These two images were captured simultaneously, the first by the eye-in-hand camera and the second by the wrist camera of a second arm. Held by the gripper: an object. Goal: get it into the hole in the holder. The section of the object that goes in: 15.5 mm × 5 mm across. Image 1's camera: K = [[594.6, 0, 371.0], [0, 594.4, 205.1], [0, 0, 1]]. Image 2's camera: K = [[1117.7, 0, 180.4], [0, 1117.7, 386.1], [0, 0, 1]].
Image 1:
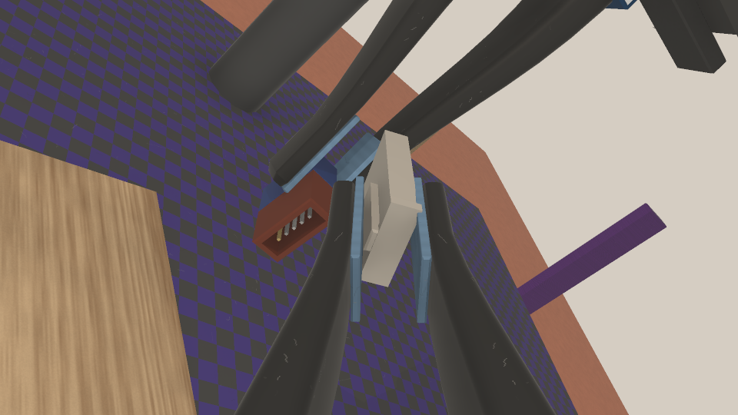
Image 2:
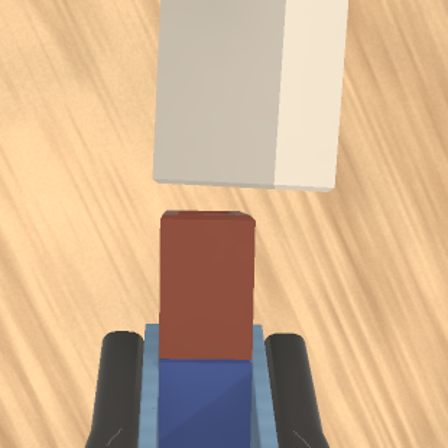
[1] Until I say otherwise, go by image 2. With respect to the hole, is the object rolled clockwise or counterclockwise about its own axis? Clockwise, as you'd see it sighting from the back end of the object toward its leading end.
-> Counterclockwise

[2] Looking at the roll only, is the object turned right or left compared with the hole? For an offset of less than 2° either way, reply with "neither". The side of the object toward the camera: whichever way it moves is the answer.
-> Right

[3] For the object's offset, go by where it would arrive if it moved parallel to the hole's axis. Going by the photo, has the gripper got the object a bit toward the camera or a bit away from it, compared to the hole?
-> A bit toward the camera, 28.2 mm.

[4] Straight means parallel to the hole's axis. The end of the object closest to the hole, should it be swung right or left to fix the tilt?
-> It should be swung right.

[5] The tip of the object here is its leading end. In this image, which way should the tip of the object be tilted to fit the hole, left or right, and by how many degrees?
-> Right, 2 degrees

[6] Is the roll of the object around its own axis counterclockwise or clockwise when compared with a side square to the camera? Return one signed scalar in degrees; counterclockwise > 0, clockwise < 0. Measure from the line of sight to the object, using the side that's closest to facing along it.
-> 35

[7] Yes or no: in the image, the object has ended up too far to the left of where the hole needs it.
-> No

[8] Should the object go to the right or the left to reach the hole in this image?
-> The left

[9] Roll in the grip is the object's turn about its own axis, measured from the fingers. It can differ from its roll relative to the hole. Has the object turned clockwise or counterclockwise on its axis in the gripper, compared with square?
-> Clockwise
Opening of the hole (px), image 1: (293, 232)
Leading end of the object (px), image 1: (383, 164)
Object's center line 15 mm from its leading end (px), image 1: (386, 201)
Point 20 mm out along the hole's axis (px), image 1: (286, 290)
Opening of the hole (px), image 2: (205, 212)
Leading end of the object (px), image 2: (237, 187)
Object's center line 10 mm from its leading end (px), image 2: (245, 41)
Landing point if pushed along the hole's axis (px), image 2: (236, 221)
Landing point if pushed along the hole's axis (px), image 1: (383, 158)

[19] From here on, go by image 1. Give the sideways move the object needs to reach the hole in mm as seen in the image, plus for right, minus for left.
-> -19.7 mm
